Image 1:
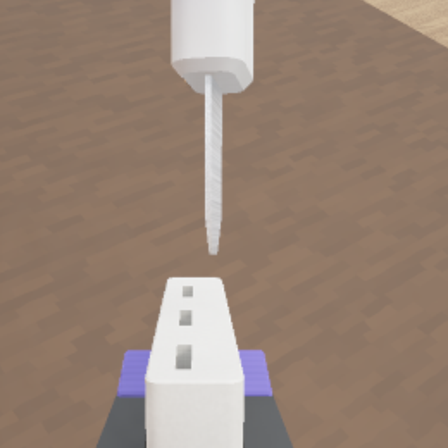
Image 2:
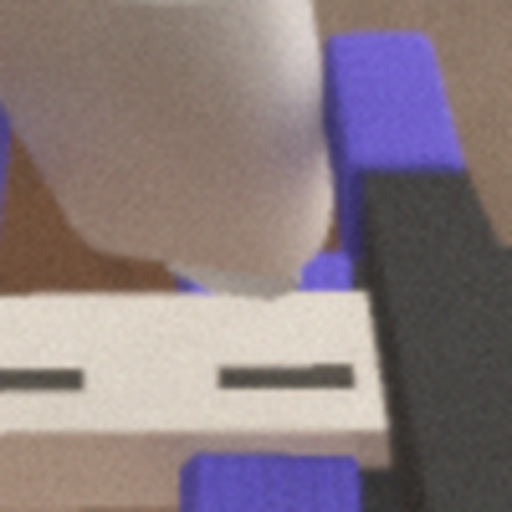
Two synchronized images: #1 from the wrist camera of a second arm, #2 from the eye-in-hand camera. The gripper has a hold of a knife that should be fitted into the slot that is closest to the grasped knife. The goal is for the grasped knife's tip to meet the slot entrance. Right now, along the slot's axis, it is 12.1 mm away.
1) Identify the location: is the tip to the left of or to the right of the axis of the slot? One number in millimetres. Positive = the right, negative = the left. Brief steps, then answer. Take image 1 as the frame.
Tip at (213, 254), slot at (186, 317)
Gap along the axis ≈ 12.1 mm
Pushed straight in, it lands at (213, 312)
Its miss has a component of 27.0 px to the right
Scale that way ≈ 4.88 px/mm
Offset = 27.0 / 4.88 = 5.5 mm
Final answer: +5.5
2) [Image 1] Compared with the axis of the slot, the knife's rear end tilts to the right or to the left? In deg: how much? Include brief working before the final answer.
Tip at (213, 254)
30 mm back along its center line: (213, 102)
If it were straight, that would be at (214, 100)
The difference has a component of 0.1 px to the left
At about 5.09 px/mm, that's 0.1 / 5.09 = 0.0 mm
Its rear end leans asin(0.0 / 30) = 0° that way
Final answer: 0 degrees
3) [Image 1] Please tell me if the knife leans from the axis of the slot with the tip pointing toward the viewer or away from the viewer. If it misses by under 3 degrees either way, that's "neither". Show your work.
If it were straight, the knife would be seen about 82° from end-on
It's seen about 90° from end-on
Its rear end leans 90 - 82 = 8° away from the viewer, so its tip points toward the viewer
Final answer: toward
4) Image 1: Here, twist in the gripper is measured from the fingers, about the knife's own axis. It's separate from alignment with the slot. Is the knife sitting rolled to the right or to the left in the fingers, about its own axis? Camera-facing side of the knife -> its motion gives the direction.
left
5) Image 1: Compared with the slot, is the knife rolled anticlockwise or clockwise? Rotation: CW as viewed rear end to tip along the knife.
clockwise
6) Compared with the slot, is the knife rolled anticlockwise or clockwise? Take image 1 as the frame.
clockwise
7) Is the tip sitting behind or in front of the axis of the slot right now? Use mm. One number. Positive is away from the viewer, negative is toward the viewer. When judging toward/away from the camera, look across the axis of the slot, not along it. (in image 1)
+4.9
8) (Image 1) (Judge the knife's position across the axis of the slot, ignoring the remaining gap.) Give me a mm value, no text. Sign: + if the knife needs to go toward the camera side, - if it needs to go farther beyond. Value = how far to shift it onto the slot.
4.9
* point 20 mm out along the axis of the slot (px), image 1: (185, 217)
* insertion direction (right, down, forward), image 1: [0.00, 0.97, 0.24]
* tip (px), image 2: (242, 294)
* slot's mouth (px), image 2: (286, 377)
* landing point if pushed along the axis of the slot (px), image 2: (238, 324)
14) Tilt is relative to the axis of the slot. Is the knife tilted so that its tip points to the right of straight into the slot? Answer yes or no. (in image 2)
yes
